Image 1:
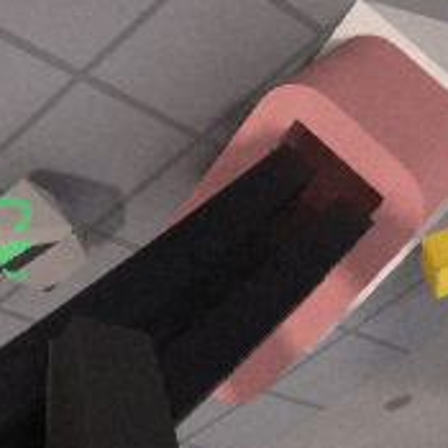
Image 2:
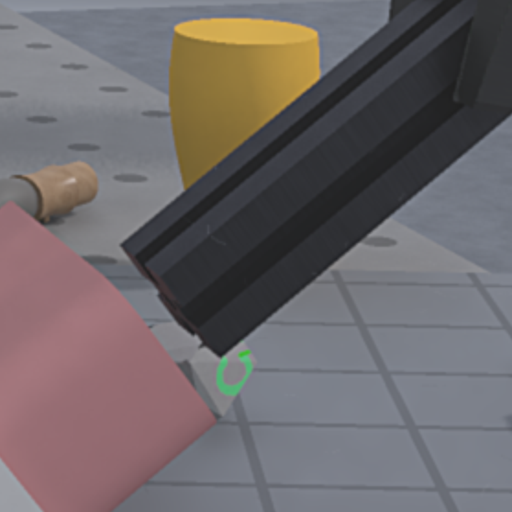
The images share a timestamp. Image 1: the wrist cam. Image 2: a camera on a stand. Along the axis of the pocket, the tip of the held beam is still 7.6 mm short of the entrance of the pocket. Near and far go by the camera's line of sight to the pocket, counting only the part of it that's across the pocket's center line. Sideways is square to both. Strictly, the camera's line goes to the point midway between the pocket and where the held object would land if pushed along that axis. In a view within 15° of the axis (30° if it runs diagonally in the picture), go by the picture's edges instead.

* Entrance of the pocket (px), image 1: x=308, y=197
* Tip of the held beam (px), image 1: x=297, y=221
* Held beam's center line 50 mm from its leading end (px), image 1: x=133, y=363
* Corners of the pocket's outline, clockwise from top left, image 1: x=296, y=117, x=385, y=198, x=319, y=273, x=236, y=195
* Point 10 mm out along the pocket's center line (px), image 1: x=283, y=219
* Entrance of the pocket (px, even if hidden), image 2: x=141, y=335
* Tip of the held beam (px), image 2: x=169, y=301
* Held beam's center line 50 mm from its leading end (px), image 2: x=381, y=124
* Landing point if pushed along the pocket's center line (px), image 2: x=136, y=328
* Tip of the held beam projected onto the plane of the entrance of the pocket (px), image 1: x=316, y=204
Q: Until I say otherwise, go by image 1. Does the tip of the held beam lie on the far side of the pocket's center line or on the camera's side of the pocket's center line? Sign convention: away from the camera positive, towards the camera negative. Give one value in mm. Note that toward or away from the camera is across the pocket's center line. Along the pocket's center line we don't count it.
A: 0
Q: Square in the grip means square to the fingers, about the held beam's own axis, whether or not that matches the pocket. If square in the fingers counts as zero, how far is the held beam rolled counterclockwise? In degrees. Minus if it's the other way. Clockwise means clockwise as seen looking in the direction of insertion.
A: 0
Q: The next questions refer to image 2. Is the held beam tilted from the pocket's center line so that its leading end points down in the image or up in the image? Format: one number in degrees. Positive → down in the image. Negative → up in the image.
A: 0
